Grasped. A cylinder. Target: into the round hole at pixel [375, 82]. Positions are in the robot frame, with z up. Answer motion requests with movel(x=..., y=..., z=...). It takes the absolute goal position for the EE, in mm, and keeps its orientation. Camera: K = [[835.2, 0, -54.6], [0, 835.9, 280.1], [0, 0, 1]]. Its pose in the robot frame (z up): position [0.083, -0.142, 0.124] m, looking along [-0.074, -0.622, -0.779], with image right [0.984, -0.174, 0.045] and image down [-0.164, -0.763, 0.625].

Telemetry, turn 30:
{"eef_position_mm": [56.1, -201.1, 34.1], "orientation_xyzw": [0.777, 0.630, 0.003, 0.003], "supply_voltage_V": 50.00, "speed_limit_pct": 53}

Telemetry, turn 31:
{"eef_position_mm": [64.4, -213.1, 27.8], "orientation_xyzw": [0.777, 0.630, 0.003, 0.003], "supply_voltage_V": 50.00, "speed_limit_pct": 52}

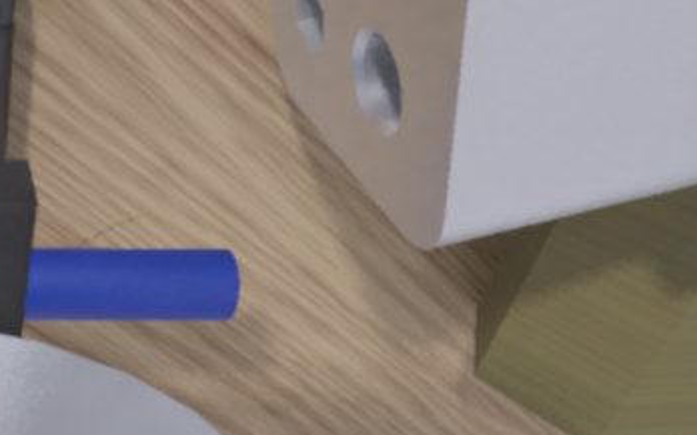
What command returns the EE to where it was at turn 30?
movel(x=56.1, y=-201.1, z=34.1)

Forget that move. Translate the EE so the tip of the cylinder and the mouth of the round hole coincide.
movel(x=79.3, y=-182.8, z=31.5)

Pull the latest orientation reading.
[0.777, 0.630, 0.003, 0.003]
